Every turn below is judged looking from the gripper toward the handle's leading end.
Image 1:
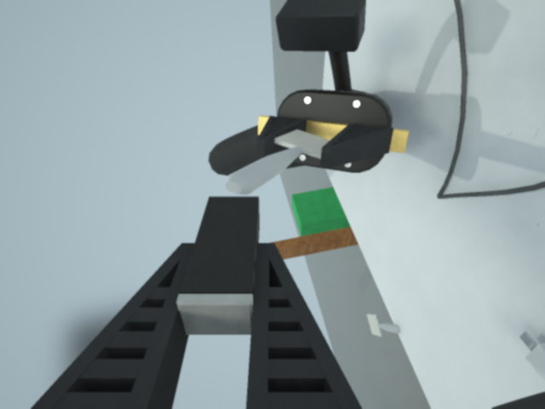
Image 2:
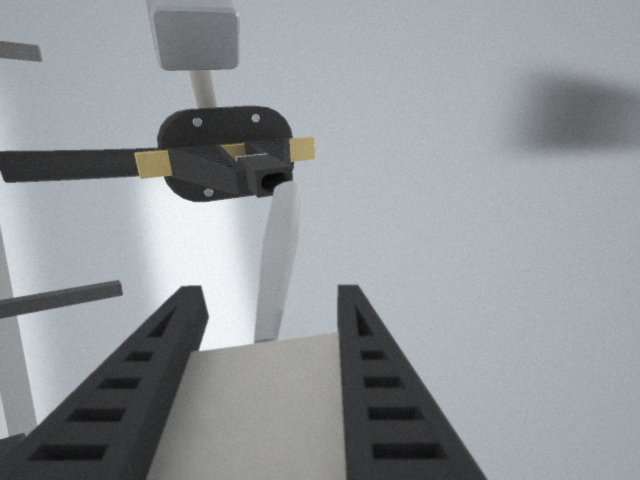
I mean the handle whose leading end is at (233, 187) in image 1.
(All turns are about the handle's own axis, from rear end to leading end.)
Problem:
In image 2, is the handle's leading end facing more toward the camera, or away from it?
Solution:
Away
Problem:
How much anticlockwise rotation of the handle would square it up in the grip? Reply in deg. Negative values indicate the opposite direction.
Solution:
-11
